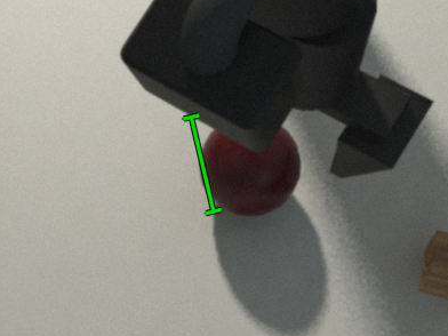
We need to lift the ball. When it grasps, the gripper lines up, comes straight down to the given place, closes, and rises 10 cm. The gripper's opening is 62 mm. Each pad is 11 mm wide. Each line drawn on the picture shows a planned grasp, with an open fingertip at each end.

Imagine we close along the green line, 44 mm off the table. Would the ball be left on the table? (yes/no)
yes
